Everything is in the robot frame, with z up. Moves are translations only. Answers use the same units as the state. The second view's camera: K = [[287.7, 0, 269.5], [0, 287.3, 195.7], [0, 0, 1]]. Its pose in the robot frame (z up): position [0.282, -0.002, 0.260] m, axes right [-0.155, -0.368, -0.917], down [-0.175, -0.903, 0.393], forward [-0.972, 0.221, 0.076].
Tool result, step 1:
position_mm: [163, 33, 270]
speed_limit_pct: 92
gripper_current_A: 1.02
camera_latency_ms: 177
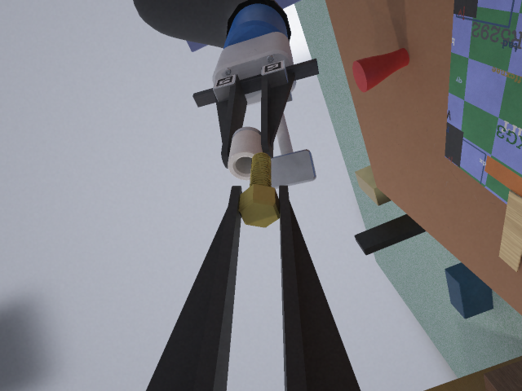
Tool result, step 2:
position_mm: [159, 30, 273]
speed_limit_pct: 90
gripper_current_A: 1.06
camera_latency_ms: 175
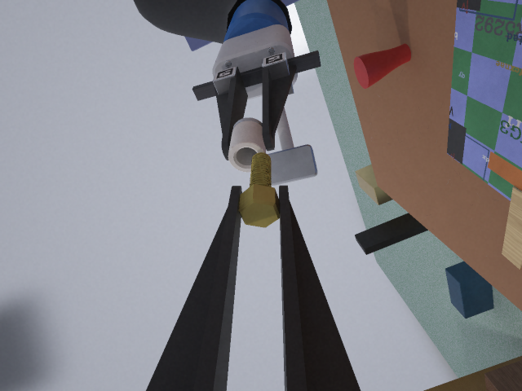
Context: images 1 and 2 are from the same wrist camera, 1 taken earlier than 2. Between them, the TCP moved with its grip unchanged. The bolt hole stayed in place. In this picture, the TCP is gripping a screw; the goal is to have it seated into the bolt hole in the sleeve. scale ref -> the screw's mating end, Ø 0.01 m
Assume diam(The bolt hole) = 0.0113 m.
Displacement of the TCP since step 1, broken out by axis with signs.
[-4, -3, 3]
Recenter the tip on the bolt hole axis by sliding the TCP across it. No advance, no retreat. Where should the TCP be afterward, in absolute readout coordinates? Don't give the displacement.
[160, 33, 280]
